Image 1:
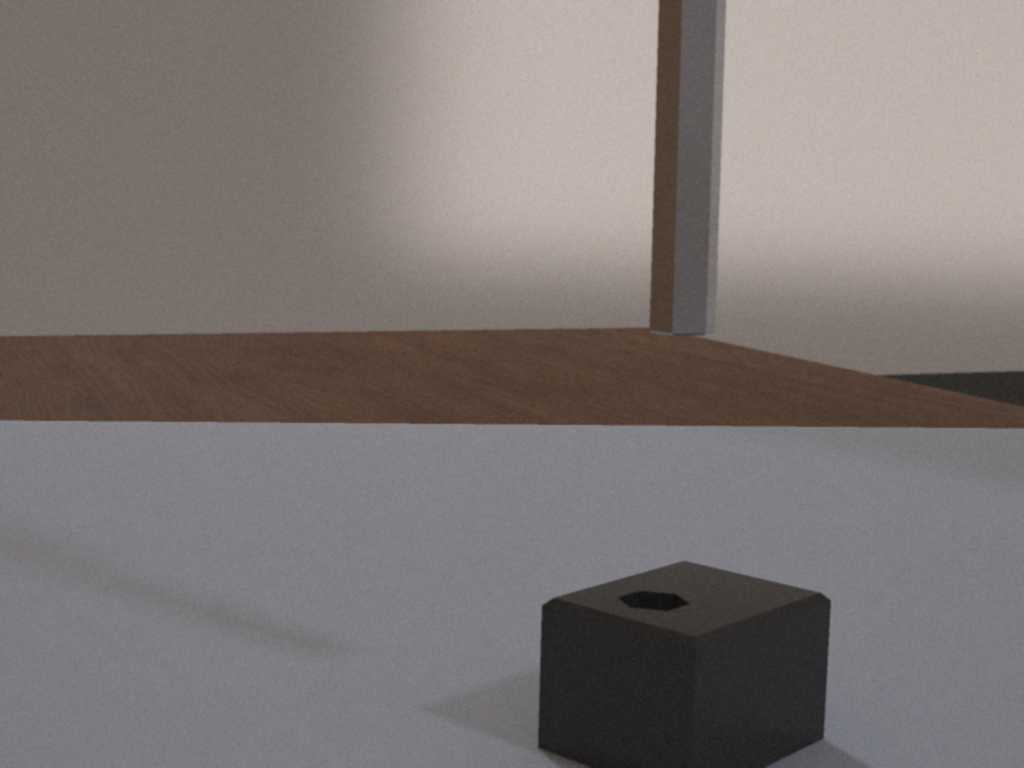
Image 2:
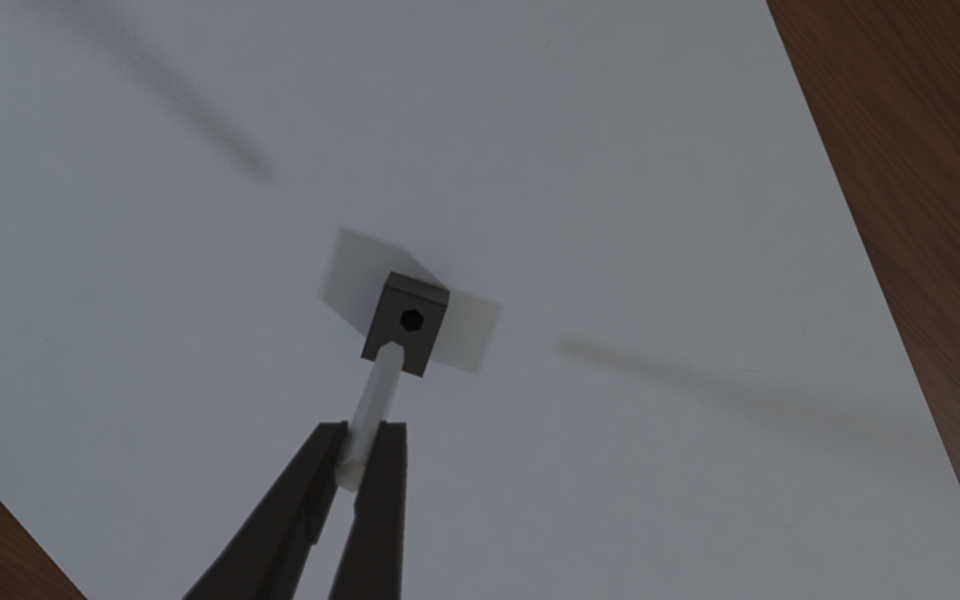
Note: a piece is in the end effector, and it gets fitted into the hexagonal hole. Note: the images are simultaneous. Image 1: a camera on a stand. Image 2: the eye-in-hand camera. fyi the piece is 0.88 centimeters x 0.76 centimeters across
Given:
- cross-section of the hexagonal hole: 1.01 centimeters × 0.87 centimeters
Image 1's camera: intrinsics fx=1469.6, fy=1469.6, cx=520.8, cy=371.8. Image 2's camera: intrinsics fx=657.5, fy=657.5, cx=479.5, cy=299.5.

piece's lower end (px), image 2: (392, 353)
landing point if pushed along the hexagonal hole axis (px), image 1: (671, 604)
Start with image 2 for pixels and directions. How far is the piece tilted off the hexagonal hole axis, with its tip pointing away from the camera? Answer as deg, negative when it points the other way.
0
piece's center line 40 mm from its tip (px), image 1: (692, 20)
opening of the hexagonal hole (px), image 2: (411, 320)
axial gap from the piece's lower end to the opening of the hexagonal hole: 36.6 mm
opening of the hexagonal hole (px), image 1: (653, 600)
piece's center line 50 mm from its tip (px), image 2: (369, 423)
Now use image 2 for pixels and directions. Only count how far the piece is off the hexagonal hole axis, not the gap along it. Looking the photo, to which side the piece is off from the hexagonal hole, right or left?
Left
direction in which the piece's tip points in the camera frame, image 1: [-0.02, 0.99, 0.13]
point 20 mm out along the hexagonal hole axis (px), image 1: (659, 455)
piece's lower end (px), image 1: (682, 332)
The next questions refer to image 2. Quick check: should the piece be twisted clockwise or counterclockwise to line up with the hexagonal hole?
clockwise
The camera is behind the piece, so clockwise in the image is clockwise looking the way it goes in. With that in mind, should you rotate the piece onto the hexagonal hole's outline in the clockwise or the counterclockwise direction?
Rotate it in the clockwise direction.
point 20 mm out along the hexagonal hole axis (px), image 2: (406, 338)
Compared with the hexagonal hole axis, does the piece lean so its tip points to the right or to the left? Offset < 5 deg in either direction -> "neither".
neither
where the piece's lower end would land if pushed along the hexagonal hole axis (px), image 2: (404, 318)
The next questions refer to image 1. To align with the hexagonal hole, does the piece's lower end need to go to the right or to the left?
left
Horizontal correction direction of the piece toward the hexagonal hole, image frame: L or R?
L
